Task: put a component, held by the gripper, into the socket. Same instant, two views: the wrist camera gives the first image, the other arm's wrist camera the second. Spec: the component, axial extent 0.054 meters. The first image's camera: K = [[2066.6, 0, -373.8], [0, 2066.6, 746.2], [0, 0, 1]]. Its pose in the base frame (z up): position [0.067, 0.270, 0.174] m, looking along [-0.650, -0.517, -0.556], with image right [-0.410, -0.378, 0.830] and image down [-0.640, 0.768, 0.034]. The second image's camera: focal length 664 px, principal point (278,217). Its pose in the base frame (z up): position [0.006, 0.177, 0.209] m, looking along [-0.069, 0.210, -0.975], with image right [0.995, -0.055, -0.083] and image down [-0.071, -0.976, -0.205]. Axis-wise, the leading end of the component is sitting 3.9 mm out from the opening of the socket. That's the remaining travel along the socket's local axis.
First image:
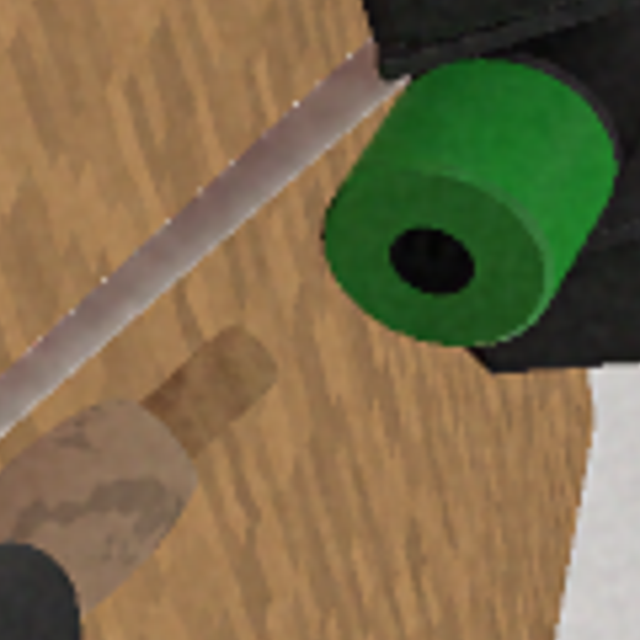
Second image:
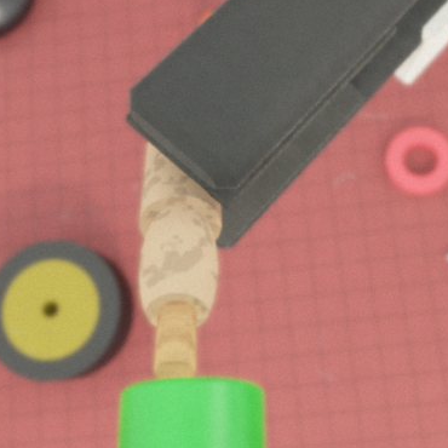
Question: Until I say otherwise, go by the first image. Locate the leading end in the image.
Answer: (251,354)
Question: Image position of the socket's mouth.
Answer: (431,261)
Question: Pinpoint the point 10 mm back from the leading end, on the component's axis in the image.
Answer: (126,467)
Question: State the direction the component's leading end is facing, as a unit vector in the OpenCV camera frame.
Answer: [0.74, -0.67, 0.07]
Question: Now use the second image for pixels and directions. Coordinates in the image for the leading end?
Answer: (174,371)
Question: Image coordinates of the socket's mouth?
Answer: (193,390)
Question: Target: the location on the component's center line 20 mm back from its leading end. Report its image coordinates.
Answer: (180,239)
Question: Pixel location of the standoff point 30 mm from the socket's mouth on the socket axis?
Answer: (198,113)
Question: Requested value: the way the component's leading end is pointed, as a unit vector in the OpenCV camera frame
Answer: [0.08, 0.69, -0.72]
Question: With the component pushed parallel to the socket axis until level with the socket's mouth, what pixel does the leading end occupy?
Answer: (173,409)
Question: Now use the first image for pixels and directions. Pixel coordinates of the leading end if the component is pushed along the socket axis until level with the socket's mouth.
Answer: (279,310)
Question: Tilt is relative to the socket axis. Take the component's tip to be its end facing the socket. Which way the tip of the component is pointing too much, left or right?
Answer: It points too much to the right.
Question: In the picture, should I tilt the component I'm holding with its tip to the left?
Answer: Yes
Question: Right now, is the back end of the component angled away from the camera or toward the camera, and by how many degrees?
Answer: Away from the camera, 16.1 degrees
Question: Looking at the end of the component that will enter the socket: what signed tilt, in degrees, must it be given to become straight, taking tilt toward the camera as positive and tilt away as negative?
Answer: -16.1°
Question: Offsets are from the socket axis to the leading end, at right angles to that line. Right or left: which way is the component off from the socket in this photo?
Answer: It's off to the left.
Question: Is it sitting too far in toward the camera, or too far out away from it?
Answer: Too far out away from it
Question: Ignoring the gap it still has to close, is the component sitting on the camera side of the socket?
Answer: No
